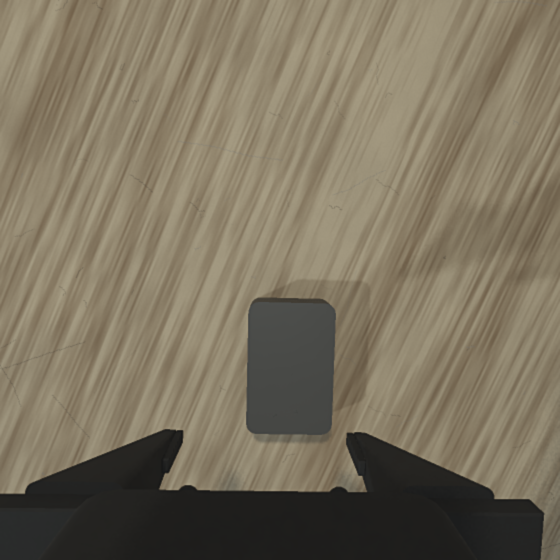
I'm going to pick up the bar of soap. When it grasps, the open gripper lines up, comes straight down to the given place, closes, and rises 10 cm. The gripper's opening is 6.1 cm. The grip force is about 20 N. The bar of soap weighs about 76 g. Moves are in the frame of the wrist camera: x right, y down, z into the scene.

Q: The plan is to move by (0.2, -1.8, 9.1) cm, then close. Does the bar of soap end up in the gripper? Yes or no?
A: No

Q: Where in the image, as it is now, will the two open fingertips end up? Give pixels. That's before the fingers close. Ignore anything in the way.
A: (224, 345) and (323, 347)

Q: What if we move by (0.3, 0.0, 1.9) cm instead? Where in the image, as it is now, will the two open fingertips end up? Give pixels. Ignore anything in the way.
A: (201, 417) and (344, 419)

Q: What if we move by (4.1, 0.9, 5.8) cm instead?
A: (289, 408) and (404, 410)

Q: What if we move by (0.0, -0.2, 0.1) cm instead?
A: (184, 430) and (345, 432)

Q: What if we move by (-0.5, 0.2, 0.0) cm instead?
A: (170, 442) and (333, 444)

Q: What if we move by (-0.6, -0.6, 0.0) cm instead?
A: (168, 419) and (331, 422)

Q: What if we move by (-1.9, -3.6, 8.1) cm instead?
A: (186, 317) and (290, 320)

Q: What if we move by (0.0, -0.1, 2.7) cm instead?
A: (198, 407) and (335, 410)

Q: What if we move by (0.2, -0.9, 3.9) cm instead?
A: (208, 384) and (336, 386)
